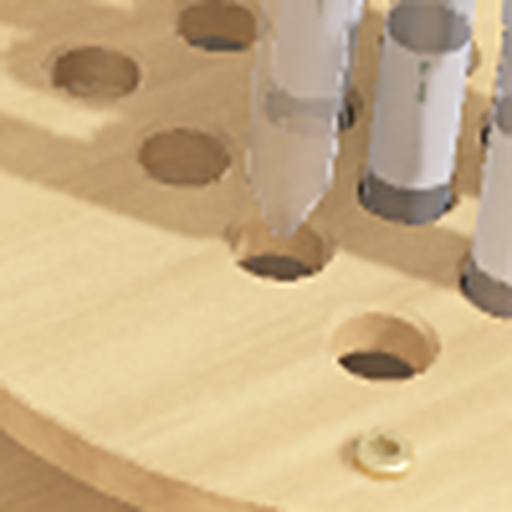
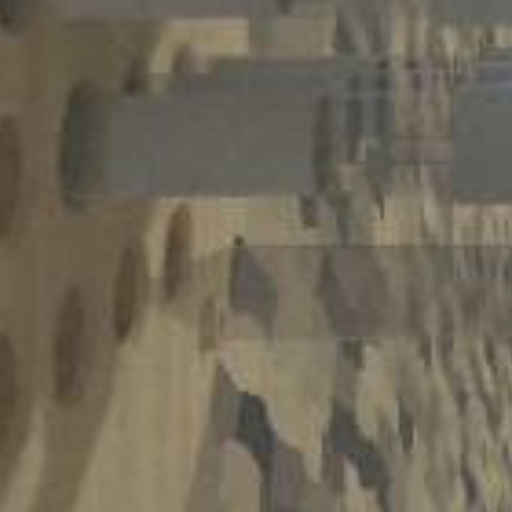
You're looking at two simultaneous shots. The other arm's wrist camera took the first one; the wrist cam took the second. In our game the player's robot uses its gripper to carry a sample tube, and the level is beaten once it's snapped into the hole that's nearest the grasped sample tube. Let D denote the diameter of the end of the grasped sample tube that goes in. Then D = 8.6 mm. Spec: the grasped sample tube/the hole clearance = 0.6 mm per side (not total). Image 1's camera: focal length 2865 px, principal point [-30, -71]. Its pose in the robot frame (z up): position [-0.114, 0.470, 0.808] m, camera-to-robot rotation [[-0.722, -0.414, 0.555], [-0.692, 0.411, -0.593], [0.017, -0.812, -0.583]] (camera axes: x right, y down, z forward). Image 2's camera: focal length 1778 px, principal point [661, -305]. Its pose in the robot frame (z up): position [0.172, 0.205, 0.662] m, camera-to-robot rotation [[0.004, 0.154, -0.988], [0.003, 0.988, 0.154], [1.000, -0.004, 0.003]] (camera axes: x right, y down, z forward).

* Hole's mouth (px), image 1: [278, 242]
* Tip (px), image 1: [281, 231]
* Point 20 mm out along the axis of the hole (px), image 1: [294, 89]
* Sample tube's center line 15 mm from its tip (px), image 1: [294, 117]
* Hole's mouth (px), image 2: [131, 295]
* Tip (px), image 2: [146, 292]
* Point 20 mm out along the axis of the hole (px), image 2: [340, 294]
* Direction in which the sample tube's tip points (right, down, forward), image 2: [-1.00, 0.00, 0.00]
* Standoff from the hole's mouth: 1.4 mm
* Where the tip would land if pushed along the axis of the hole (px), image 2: [132, 292]
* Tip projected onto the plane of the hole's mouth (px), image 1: [280, 241]
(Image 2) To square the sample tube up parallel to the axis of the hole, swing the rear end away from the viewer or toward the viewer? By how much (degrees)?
0 degrees
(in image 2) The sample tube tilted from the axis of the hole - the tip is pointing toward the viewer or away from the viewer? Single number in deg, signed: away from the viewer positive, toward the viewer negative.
0
